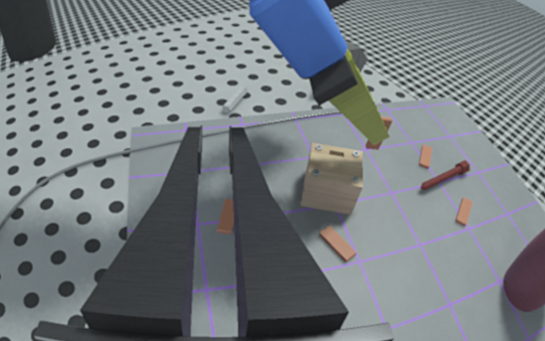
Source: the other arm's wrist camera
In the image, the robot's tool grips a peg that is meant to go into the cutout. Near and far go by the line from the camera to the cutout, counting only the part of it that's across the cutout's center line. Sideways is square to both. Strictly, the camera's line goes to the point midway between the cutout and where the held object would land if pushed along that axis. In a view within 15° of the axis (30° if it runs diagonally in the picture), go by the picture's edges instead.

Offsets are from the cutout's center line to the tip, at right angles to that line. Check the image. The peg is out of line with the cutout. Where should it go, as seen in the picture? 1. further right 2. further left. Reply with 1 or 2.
2
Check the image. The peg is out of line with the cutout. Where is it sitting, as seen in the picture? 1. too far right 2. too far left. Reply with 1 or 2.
1
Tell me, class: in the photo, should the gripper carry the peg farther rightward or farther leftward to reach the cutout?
It should carry it farther leftward.
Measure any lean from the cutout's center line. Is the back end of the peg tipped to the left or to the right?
right
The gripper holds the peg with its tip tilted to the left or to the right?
The tip is tilted to the left.
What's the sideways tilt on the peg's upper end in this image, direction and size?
Right, 5.6°
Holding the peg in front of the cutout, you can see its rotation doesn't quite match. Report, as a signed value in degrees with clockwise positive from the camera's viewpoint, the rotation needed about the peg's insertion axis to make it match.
+12.1 degrees
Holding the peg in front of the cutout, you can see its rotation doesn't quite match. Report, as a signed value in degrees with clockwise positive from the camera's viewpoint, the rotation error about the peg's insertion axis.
-12.1 degrees
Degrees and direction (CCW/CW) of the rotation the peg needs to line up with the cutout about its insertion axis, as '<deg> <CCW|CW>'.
12.1 CW
